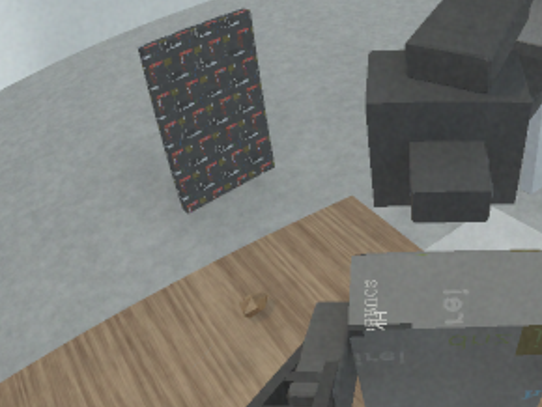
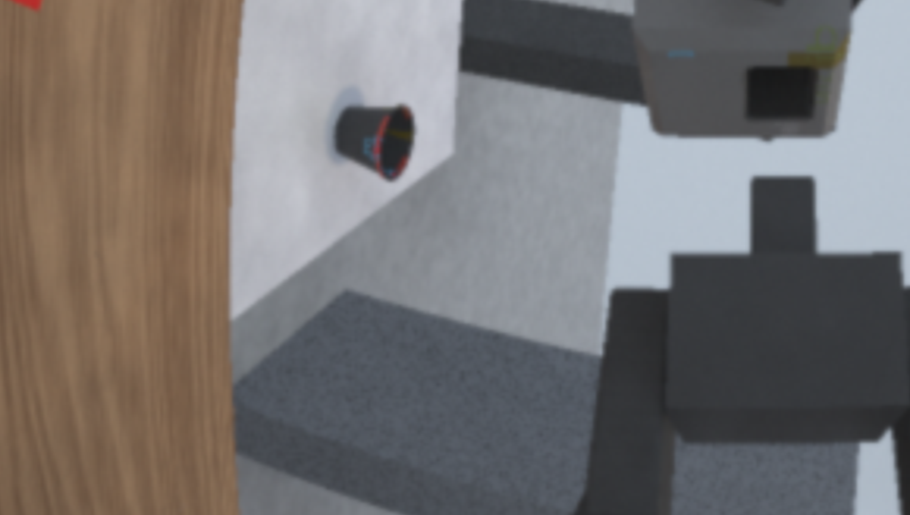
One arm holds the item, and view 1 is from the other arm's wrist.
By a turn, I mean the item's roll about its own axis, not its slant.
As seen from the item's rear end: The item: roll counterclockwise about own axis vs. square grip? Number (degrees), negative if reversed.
0
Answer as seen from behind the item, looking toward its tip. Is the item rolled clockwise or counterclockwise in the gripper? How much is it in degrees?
0 deg
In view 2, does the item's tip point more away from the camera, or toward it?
away
